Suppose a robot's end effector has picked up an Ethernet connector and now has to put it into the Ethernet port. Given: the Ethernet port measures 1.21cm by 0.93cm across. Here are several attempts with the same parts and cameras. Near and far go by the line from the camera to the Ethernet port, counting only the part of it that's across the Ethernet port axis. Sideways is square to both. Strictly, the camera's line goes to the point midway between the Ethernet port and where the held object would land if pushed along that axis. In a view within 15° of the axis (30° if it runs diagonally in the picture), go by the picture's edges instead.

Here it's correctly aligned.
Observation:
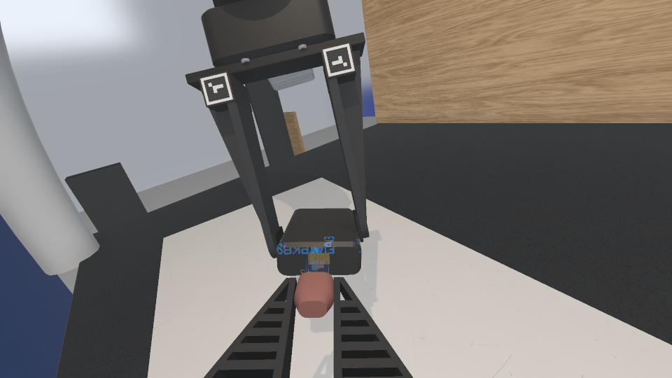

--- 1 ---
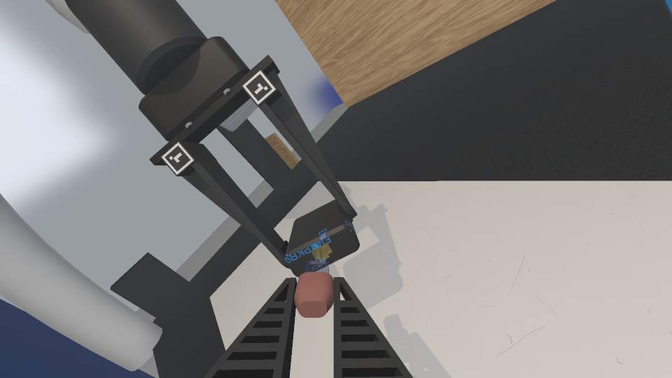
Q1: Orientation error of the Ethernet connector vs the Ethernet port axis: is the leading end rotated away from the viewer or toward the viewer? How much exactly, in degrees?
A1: 0°

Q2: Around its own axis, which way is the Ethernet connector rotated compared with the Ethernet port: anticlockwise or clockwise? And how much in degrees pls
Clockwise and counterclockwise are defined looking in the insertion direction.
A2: clockwise, 26°

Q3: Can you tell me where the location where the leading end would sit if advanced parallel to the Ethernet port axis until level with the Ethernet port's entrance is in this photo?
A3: [318, 243]

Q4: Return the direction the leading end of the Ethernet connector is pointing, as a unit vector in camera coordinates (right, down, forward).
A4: [0.00, -0.24, 0.97]

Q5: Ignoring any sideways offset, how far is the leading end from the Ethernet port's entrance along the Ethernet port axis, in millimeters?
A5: 27.0 mm

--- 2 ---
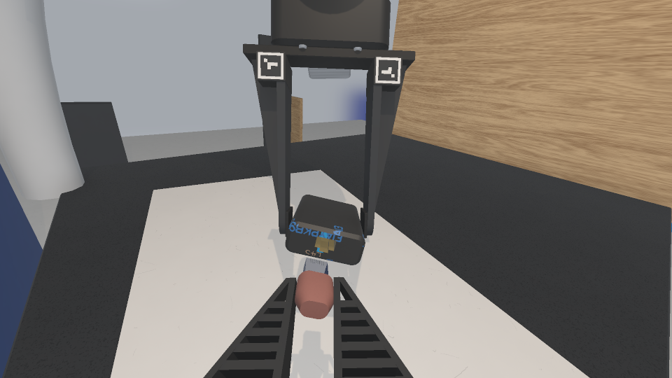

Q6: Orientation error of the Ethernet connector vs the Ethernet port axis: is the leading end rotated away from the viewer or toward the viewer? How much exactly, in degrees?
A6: 0°

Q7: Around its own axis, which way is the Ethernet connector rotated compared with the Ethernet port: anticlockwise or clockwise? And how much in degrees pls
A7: clockwise, 2°

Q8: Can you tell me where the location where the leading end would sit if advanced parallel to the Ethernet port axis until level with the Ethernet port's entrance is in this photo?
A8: [318, 246]

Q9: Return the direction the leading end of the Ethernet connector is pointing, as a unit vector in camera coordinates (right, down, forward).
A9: [-0.06, -0.26, 0.96]

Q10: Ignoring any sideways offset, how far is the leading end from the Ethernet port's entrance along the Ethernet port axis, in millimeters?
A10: 20.6 mm

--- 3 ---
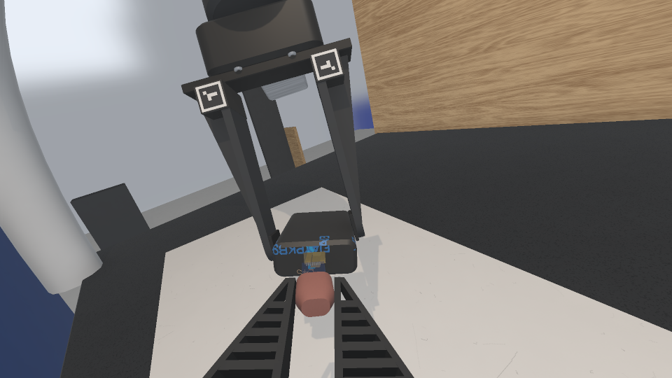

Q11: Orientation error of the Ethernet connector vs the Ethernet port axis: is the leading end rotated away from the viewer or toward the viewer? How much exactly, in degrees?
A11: away, 1°

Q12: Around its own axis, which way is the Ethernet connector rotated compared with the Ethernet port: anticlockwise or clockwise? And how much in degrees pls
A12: clockwise, 1°

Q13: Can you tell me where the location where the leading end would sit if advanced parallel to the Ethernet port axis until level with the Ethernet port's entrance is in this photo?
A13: [314, 260]

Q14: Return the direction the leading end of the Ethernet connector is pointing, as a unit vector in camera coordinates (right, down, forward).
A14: [-0.12, -0.18, 0.98]

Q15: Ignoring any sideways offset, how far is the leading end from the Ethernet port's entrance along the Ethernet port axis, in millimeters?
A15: 8.4 mm

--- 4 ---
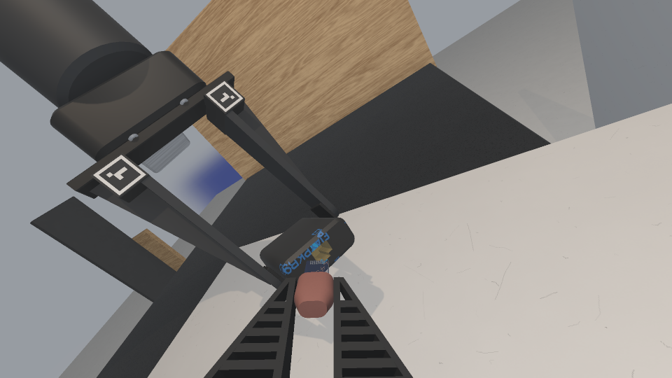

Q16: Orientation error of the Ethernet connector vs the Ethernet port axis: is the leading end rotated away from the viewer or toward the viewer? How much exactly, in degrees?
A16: away, 20°

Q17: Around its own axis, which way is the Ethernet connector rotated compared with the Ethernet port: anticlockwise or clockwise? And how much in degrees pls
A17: clockwise, 29°

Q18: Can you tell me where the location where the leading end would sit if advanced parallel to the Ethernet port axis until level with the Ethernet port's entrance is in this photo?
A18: [309, 262]

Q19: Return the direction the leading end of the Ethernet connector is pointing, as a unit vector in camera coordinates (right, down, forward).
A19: [0.00, -0.24, 0.97]

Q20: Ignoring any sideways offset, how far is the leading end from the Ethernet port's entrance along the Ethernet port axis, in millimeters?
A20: 11.3 mm

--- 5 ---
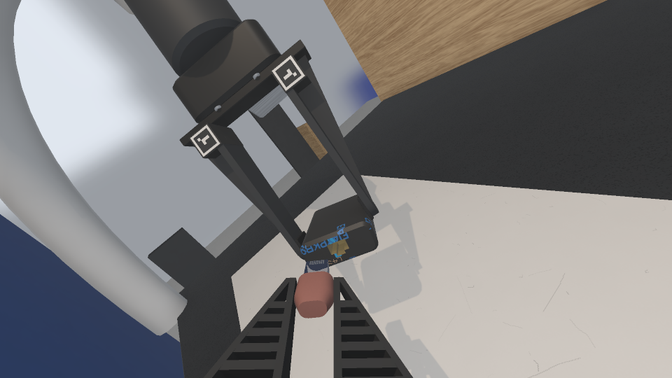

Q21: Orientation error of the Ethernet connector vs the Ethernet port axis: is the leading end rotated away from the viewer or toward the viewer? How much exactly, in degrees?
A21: away, 2°

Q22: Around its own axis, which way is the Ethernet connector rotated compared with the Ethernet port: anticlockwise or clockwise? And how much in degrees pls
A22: clockwise, 18°

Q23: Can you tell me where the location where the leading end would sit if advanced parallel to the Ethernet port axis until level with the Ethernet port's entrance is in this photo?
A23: [322, 245]

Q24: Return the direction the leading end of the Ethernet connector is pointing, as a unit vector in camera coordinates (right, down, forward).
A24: [0.00, -0.24, 0.97]

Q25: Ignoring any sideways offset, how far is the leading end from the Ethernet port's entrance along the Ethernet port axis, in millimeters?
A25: 23.7 mm

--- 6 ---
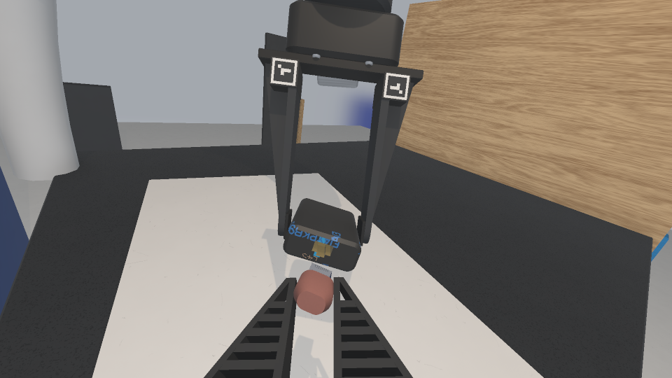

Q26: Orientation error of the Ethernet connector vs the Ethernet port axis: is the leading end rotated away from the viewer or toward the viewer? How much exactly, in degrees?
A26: away, 11°

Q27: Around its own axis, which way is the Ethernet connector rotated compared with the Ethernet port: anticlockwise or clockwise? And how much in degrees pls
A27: clockwise, 4°

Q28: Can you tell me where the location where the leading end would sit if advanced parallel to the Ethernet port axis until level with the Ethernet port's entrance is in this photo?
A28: [321, 251]

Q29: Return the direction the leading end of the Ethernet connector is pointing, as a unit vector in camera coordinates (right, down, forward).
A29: [0.04, -0.04, 1.00]

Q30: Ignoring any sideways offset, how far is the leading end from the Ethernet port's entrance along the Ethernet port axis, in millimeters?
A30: 24.2 mm

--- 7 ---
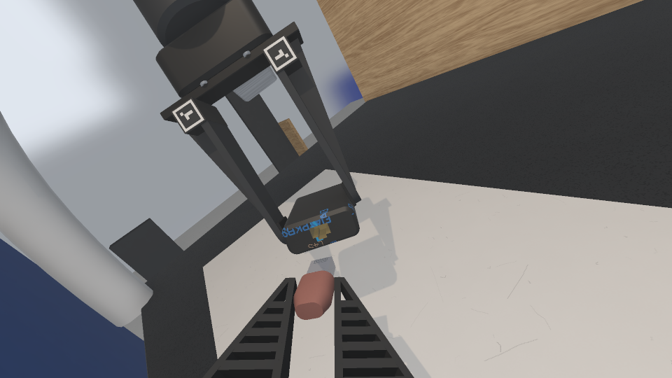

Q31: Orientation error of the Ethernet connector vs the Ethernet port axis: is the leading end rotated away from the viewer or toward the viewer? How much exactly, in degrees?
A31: toward, 4°

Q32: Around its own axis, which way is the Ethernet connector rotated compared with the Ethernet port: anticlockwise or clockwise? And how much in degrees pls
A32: clockwise, 1°

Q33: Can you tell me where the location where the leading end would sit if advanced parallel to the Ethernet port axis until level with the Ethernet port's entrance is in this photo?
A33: [325, 240]

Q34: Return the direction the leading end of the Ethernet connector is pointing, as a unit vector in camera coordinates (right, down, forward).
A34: [0.13, -0.30, 0.94]

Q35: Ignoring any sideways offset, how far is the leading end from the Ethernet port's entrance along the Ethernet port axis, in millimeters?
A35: 27.1 mm
